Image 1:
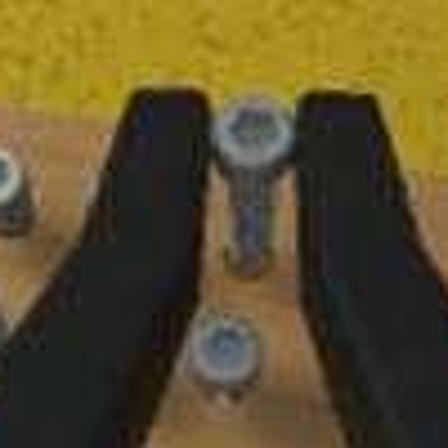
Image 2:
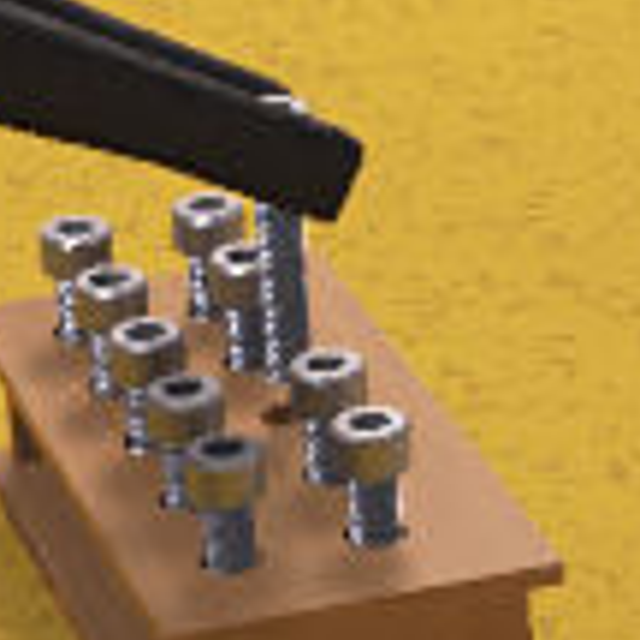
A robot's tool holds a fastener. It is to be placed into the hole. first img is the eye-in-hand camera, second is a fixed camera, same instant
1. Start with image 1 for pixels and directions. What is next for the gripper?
It's lined up and straight, so slide it straight in.
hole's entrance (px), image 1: [249, 257]
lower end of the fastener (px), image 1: [250, 244]
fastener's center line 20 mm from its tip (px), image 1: [251, 184]
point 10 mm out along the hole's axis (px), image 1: [249, 231]
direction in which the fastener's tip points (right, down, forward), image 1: [0.01, 0.45, 0.89]
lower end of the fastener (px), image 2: [289, 377]
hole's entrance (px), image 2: [291, 414]
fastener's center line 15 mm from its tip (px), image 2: [281, 261]
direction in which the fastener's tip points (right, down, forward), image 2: [0.06, 0.88, 0.47]
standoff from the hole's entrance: 5 mm
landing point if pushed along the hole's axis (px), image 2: [291, 415]
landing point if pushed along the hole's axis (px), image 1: [250, 257]
